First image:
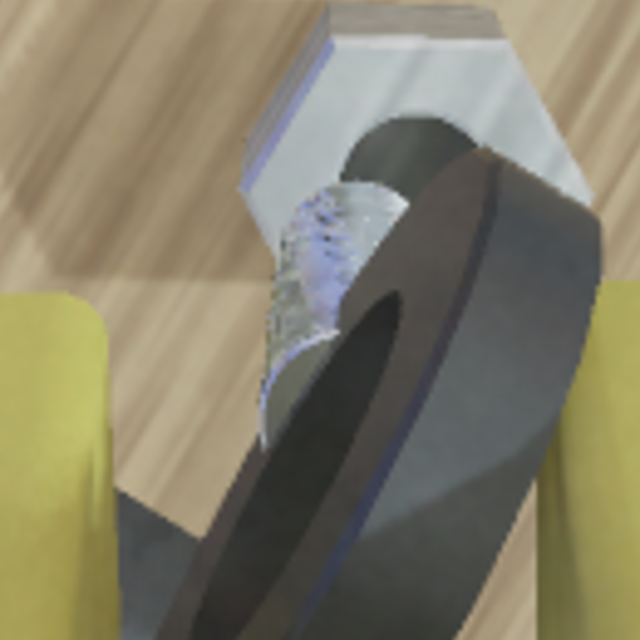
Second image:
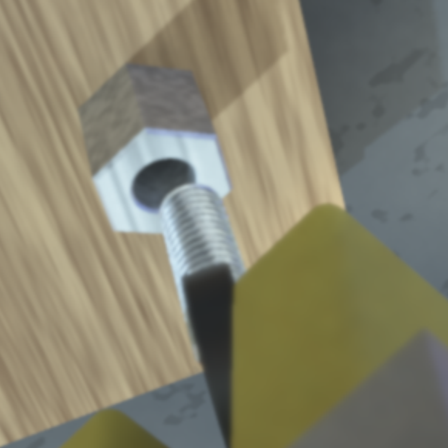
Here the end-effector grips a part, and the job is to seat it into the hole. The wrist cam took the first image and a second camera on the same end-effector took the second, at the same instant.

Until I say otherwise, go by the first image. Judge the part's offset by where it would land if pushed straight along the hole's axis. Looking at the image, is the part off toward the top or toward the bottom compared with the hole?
It's off toward the bottom of the image.
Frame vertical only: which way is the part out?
Toward the bottom
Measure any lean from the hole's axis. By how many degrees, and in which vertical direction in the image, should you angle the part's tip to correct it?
5° down
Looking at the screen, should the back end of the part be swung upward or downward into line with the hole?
upward
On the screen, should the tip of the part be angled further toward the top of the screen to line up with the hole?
No
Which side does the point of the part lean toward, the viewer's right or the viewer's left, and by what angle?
The viewer's right, 2°
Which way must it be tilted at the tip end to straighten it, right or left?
left
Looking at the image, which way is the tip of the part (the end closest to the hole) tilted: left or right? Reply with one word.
right
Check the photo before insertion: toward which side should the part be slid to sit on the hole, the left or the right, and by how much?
The right, 2.6 mm
